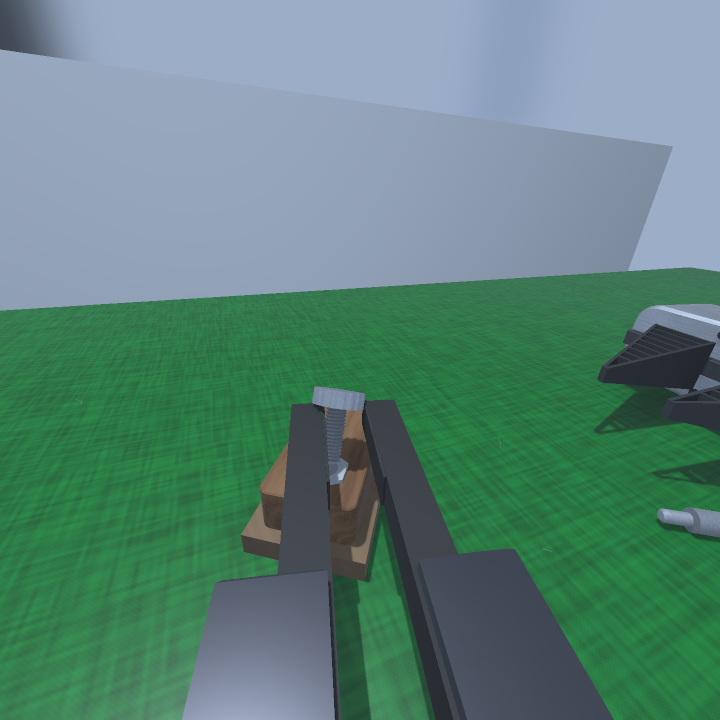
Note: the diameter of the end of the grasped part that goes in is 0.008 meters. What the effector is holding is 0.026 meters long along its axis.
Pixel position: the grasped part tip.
(329, 460)
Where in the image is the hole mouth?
(326, 467)
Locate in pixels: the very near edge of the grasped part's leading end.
(330, 463)
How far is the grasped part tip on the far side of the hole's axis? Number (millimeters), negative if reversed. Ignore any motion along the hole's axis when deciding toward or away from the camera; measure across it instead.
-0.5
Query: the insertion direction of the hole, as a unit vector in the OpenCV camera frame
[-0.03, 0.90, 0.43]
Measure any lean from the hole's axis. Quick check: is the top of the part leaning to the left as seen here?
No.
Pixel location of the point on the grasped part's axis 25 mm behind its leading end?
(339, 393)
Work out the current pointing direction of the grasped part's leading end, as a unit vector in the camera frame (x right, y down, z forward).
[-0.15, 0.99, -0.05]
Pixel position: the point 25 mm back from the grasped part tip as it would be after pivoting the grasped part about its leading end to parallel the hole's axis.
(328, 403)
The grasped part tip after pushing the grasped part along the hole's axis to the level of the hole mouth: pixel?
(329, 468)
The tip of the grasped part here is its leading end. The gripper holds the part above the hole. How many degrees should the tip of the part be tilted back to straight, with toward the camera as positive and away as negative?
-28°
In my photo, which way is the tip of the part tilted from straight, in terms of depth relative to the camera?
Toward the camera
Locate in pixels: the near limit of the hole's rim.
(326, 476)
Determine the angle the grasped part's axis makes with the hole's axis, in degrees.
29°
